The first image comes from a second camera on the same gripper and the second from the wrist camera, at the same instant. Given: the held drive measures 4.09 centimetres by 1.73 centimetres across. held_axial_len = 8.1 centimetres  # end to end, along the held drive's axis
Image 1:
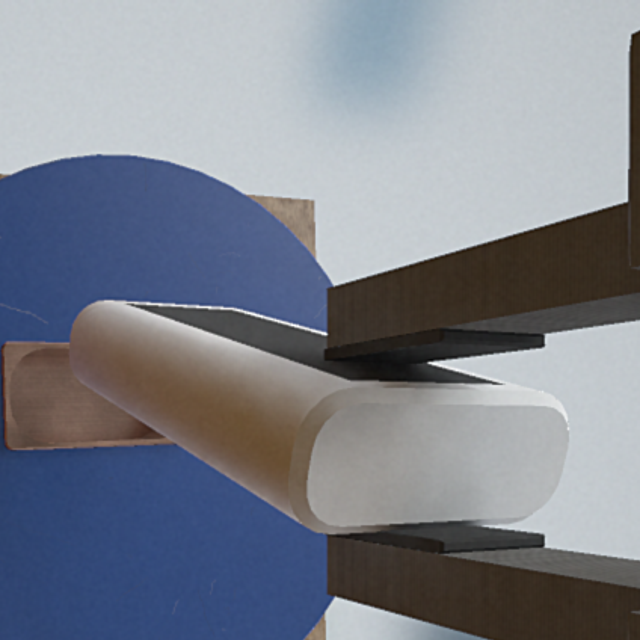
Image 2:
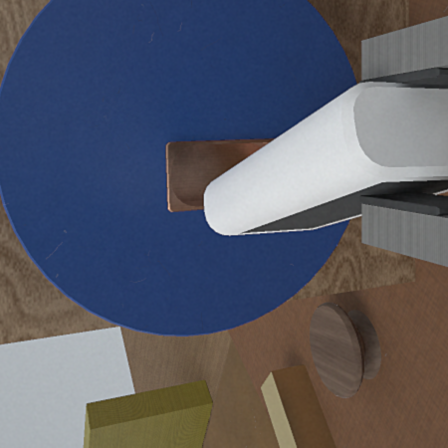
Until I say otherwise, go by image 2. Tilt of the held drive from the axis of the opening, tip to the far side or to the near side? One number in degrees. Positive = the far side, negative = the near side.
4
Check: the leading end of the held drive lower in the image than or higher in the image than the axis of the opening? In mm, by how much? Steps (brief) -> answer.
Tip at (266, 204), opening at (232, 173)
Gap along the axis ≈ 31.5 mm
Pushed straight in, it lands at (229, 195)
Its miss has a component of 22.5 px toward the bottom of the picture
Scale that way ≈ 2.8 px/mm
Offset = 22.5 / 2.8 = 8.0 mm
=> 8.0 mm lower
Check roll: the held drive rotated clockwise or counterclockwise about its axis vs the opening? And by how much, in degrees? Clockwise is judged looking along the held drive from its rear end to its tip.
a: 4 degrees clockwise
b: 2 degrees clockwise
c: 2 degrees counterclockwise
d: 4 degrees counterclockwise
b
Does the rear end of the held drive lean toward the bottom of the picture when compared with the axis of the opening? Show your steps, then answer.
Tip at (266, 204)
50 mm back along its center line: (353, 167)
If it were straight, that would be at (361, 226)
The difference has a component of 57.6 px toward the top of the picture
At about 4.43 px/mm, that's 57.6 / 4.43 = 13.0 mm
Its rear end leans asin(13.0 / 50) = 15° that way, so its tip points toward the bottom of the picture
=> no
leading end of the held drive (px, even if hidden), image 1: (164, 346)
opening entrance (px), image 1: (104, 394)
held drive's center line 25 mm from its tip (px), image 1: (222, 371)
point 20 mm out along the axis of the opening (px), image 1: (137, 389)
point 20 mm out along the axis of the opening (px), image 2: (255, 176)
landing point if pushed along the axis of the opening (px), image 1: (109, 360)
